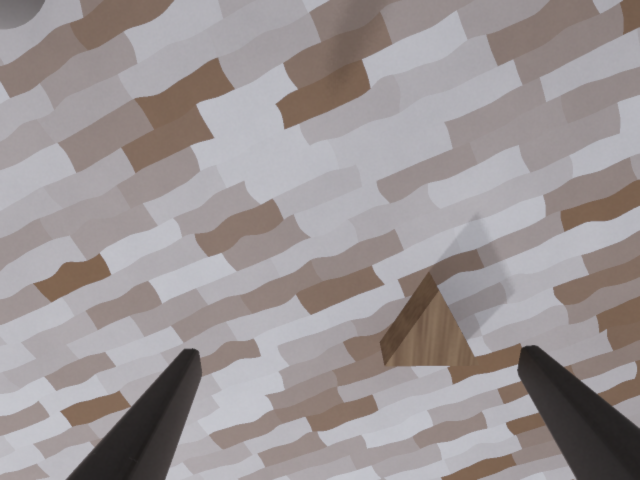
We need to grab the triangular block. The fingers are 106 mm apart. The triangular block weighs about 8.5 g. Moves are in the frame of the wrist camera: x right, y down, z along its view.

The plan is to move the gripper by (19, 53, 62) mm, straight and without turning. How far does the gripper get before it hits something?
All the way

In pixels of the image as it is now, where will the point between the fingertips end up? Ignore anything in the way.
(386, 434)

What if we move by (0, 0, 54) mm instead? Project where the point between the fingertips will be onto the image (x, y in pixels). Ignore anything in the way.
(348, 327)

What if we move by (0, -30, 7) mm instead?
(357, 270)
